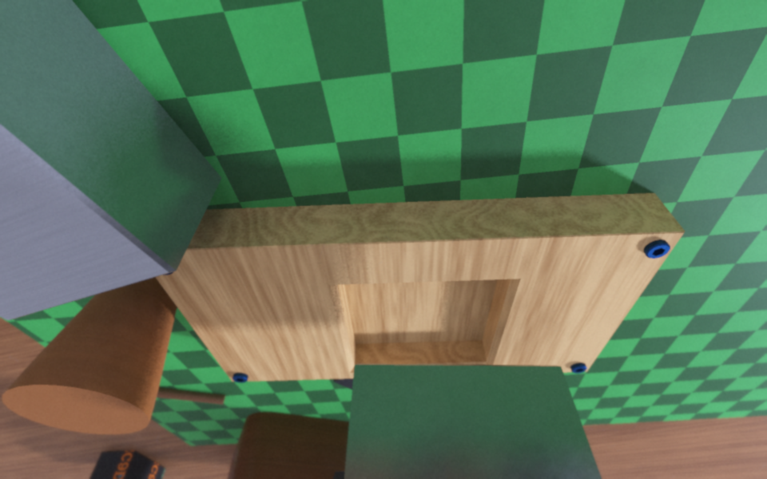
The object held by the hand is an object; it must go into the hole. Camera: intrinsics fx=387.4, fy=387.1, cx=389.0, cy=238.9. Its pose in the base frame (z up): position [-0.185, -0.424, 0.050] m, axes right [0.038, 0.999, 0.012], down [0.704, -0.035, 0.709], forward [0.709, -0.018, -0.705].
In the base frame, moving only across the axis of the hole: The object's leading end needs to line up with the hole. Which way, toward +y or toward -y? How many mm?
5.3 mm -y
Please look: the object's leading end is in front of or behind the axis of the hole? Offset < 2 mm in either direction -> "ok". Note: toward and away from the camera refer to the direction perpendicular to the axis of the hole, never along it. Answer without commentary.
in front
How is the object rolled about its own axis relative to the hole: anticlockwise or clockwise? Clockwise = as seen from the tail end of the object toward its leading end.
clockwise
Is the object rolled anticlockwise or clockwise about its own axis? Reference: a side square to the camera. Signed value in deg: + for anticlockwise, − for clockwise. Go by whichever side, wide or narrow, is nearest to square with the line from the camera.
-8
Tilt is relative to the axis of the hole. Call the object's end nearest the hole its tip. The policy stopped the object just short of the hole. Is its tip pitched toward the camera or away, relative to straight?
Its tip is pitched away from the camera.
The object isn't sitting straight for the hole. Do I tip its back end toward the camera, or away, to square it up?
Away
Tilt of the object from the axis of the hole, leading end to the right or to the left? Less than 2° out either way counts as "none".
none
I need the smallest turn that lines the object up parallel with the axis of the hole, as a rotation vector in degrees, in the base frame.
[-1, 5, 0]
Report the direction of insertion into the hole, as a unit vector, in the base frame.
[0.00, 0.00, -1.00]
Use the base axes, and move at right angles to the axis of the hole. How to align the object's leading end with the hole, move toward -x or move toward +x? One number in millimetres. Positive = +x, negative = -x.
3.9
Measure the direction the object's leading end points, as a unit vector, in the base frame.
[0.09, 0.02, -1.00]
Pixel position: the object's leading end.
(447, 411)
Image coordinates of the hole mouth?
(422, 332)
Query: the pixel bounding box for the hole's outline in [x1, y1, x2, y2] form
[336, 283, 512, 370]
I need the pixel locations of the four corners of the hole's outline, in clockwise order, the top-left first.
(336, 288), (512, 283), (487, 366), (354, 370)
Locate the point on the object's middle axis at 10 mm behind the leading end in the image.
(451, 447)
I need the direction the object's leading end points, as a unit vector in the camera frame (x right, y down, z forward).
[0.01, -0.65, 0.76]
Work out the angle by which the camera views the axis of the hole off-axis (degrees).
59
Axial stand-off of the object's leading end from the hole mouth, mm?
28.6 mm
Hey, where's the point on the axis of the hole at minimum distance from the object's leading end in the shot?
(429, 416)
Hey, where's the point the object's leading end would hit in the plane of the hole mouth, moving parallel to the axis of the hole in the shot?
(437, 326)
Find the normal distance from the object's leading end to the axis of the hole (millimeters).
6.6
